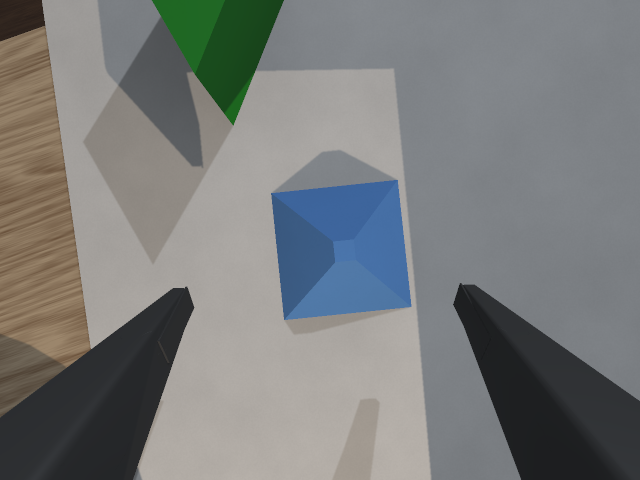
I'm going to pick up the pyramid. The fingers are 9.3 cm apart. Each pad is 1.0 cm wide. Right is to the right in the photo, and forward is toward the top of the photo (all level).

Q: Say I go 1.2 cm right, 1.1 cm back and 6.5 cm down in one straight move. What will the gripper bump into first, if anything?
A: The table
